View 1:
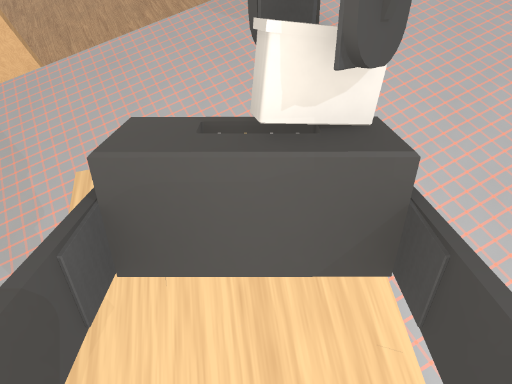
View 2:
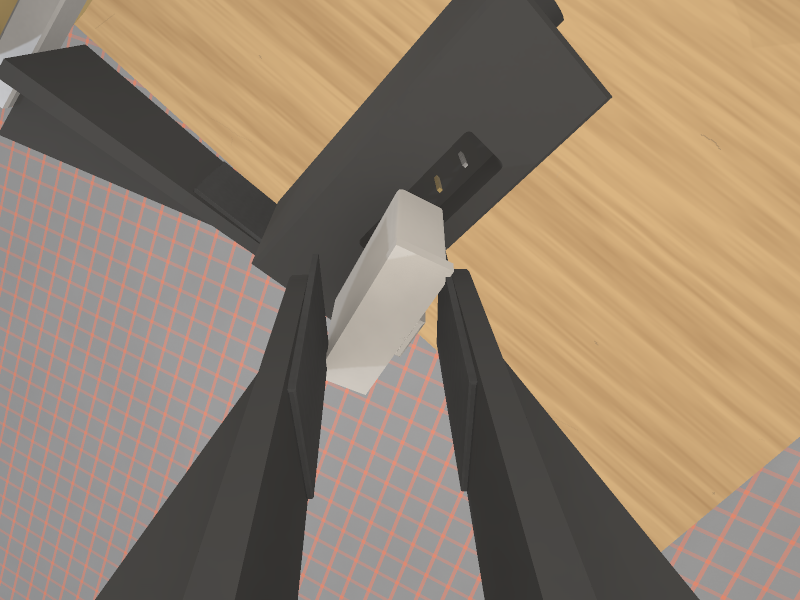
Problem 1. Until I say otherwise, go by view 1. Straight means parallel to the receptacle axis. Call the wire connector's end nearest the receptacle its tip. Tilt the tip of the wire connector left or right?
Right
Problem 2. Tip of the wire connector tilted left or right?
Left
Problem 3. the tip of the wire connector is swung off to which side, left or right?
left
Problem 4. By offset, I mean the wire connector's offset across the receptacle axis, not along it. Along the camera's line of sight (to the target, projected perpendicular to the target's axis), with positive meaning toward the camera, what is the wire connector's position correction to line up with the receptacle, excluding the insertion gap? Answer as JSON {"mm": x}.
{"mm": 2.0}
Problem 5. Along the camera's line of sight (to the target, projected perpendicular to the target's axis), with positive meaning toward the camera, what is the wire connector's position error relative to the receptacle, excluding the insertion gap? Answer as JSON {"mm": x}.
{"mm": -2.0}
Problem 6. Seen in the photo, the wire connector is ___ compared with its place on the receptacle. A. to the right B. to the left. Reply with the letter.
A
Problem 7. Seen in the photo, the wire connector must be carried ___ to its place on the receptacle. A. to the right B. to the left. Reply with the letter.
B
